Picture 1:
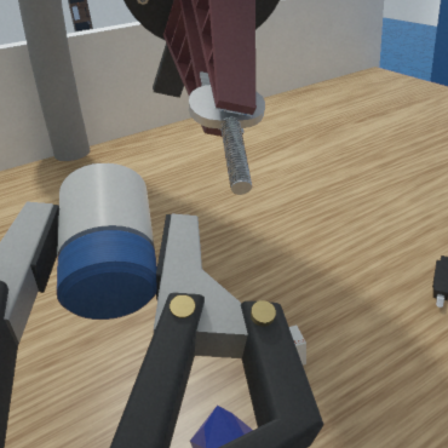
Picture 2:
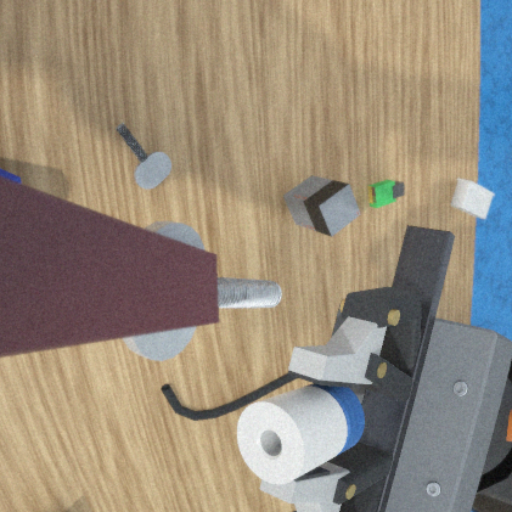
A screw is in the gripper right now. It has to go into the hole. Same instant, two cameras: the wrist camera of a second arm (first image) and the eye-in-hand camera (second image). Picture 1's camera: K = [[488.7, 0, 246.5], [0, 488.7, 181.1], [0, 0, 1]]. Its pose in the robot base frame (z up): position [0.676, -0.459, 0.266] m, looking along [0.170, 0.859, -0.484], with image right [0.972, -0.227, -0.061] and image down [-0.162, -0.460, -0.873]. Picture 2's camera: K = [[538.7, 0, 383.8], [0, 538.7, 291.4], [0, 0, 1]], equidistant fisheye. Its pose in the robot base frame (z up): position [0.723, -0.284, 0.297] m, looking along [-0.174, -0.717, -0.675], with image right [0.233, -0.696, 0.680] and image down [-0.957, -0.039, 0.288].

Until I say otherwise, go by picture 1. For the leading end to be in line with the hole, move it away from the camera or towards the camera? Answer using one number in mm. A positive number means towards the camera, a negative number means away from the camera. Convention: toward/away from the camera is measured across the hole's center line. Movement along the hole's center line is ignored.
7.9
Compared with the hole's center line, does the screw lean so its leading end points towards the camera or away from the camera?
Away
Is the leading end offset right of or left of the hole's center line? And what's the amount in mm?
Right, 33.7 mm
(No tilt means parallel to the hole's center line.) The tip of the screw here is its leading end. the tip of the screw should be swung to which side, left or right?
right
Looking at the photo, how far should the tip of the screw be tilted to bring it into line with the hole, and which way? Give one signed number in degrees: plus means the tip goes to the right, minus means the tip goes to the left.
5°
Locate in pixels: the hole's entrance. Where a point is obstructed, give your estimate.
[104, 193]
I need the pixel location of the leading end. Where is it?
[241, 188]
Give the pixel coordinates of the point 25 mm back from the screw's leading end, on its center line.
[230, 123]
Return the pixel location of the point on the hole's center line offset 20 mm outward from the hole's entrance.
[101, 139]
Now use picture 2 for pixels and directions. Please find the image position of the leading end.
[271, 294]
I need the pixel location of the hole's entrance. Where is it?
[269, 443]
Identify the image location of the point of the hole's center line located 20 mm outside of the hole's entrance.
[207, 469]
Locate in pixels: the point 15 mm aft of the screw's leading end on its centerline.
[227, 292]
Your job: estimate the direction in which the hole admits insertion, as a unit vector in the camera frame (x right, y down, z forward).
[0.46, -0.05, 0.89]
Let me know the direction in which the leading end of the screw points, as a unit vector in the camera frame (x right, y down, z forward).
[0.38, 0.02, 0.93]
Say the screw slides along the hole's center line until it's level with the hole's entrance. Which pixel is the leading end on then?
[272, 294]
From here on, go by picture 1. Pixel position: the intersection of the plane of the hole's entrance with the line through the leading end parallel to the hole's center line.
[242, 189]
